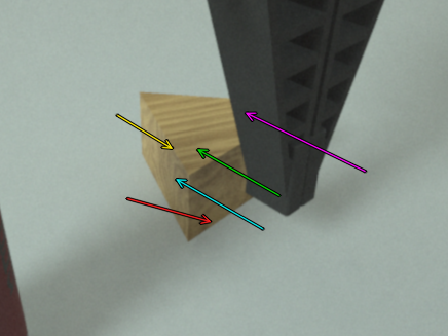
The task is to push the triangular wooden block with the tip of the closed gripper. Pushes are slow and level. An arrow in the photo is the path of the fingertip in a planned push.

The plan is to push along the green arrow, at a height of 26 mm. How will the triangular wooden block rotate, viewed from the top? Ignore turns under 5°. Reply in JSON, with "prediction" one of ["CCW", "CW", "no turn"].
{"prediction": "CW"}
